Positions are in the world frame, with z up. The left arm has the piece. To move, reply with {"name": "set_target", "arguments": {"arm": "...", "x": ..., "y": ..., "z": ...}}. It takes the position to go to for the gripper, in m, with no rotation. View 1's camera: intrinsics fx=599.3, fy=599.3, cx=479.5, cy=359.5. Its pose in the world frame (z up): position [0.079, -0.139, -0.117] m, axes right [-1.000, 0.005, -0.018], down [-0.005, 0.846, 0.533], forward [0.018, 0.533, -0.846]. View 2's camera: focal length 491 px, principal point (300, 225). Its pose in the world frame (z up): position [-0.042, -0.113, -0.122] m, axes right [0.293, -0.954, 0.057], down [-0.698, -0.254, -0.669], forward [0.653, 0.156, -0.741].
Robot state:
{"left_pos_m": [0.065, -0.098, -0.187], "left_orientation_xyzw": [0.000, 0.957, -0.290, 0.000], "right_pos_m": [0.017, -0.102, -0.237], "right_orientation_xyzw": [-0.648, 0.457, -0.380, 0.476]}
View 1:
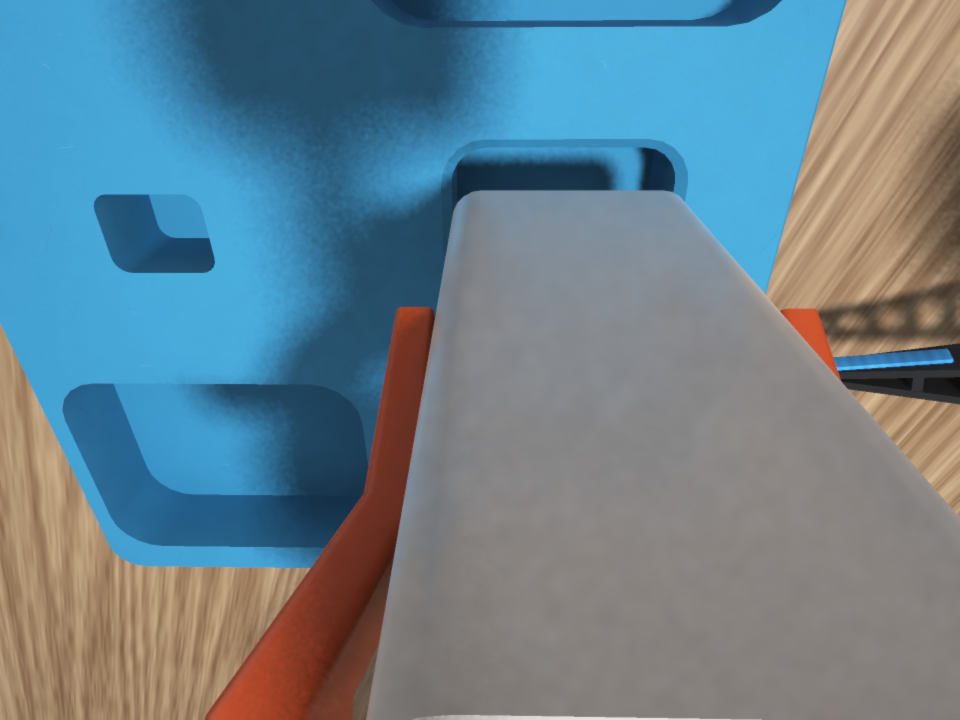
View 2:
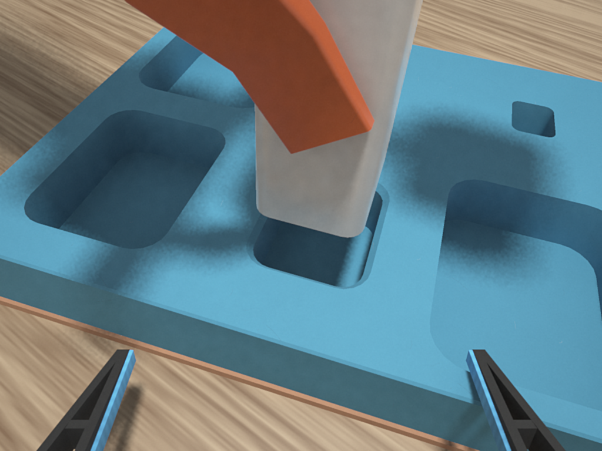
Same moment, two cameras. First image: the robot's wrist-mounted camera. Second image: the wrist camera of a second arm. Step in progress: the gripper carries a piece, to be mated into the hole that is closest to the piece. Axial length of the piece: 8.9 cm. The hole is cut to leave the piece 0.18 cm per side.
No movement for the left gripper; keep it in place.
{"name": "set_target", "arguments": {"arm": "left", "x": 0.065, "y": -0.098, "z": -0.187}}

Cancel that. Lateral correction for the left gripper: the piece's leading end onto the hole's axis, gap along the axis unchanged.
{"name": "set_target", "arguments": {"arm": "left", "x": 0.064, "y": -0.099, "z": -0.187}}

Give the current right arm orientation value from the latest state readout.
[-0.648, 0.457, -0.380, 0.476]
